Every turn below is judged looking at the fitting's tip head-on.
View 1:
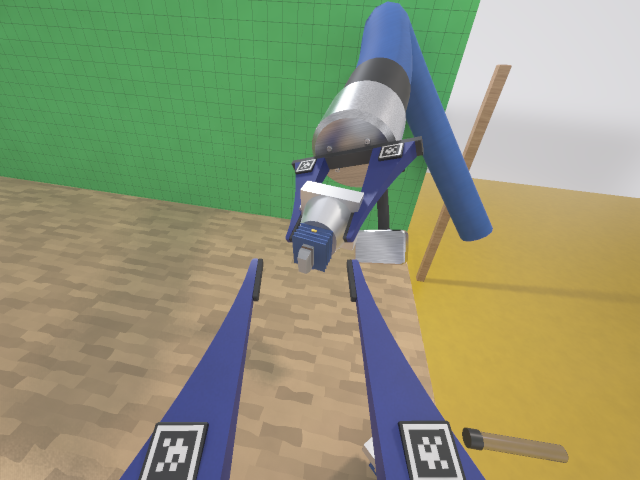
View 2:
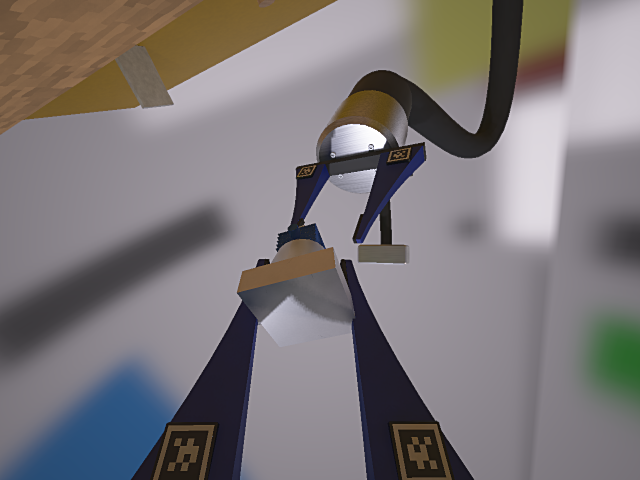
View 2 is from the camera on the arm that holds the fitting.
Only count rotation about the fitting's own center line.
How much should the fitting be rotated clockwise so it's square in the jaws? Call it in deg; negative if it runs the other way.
-20

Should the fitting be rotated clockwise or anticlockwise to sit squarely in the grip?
anticlockwise
